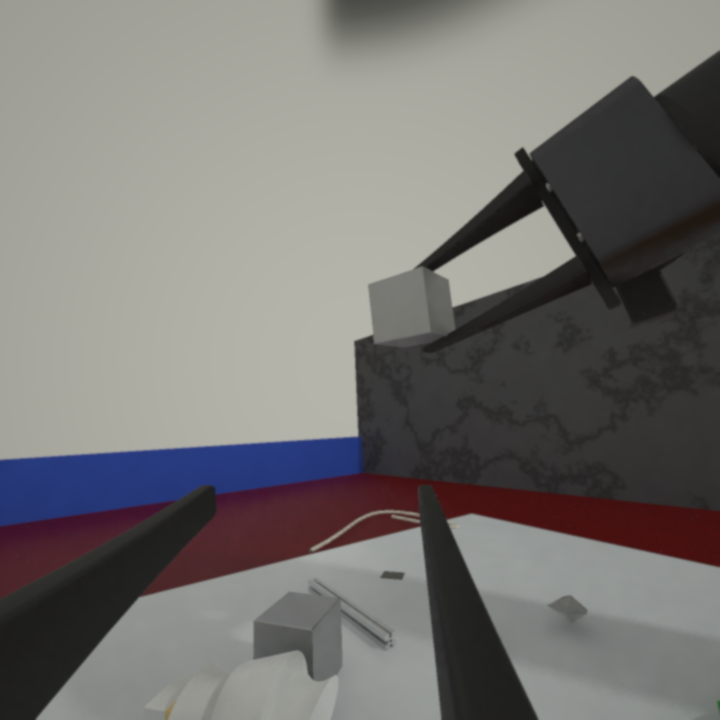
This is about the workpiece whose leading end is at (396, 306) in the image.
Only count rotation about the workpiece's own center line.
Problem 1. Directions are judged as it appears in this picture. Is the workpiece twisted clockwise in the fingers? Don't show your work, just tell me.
Yes
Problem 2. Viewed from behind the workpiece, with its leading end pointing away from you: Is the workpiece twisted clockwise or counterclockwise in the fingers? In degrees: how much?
18 deg counterclockwise
